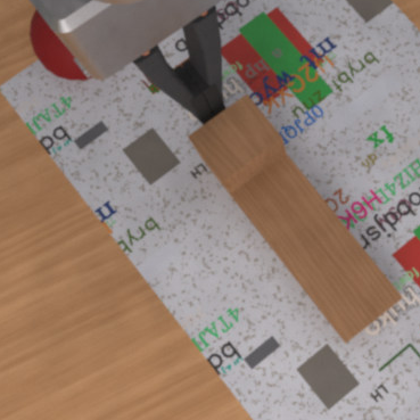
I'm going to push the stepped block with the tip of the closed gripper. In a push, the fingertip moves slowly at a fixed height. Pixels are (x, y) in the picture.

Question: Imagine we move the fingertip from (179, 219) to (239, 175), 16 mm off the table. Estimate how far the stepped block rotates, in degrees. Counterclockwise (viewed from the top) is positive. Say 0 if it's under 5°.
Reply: -16
